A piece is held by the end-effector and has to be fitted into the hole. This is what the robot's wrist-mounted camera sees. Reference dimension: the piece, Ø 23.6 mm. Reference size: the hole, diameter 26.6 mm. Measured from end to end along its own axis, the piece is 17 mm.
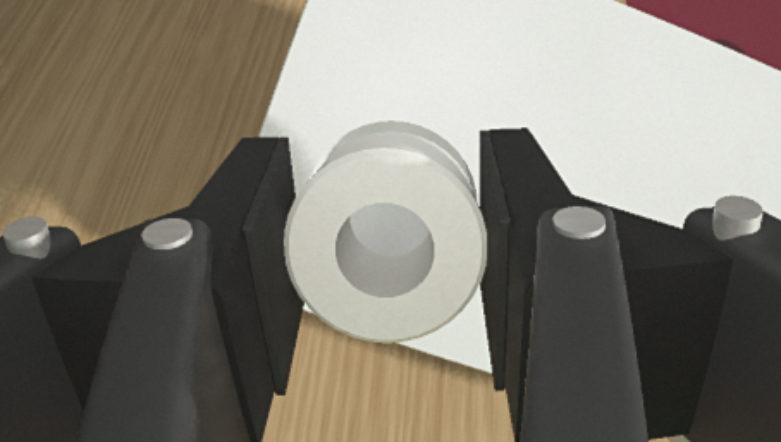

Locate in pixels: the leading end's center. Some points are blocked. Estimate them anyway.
(390, 216)

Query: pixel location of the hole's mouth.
(391, 206)

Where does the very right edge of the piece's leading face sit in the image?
(476, 216)

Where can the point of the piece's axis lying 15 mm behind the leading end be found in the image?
(385, 246)

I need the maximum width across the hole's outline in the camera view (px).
171 px

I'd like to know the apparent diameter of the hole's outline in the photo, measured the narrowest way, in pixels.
167 px

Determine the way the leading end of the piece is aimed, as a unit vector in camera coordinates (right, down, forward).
[-0.01, -0.07, 1.00]

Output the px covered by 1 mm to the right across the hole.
6.5

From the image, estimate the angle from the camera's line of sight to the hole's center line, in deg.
10 deg

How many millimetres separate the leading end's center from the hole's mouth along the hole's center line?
Unclear when looking along the axis: roughly 5 to 17 mm. A side view would help.

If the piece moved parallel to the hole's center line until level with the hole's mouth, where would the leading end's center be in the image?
(393, 202)

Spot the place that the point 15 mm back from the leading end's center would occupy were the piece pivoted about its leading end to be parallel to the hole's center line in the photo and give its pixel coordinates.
(385, 240)

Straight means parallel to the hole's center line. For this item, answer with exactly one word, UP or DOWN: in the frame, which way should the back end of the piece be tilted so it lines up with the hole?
UP

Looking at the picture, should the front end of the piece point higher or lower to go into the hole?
lower

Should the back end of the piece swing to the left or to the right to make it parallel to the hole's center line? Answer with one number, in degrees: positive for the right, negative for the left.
0

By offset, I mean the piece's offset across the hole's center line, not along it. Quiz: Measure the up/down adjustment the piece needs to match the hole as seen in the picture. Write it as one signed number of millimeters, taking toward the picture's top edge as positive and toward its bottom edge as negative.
-0.7 mm
